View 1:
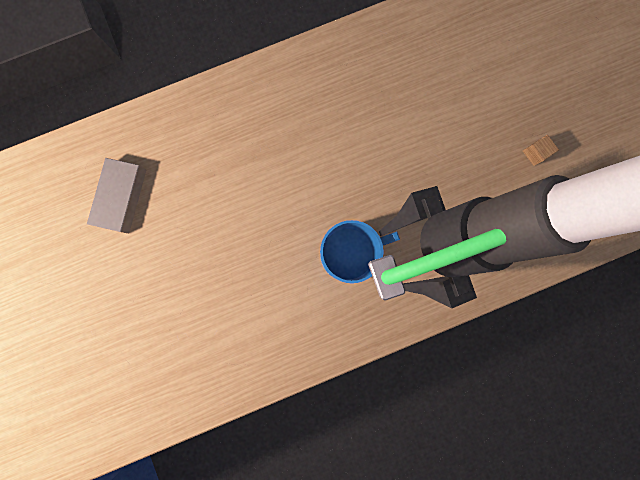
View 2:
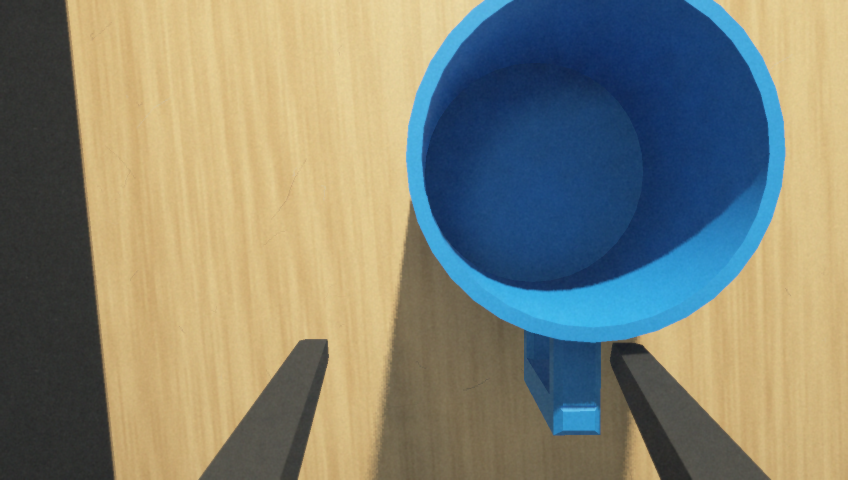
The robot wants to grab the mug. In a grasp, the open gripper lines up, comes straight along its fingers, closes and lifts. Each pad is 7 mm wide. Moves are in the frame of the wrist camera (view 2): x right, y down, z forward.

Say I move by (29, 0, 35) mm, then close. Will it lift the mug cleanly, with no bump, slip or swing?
Yes.
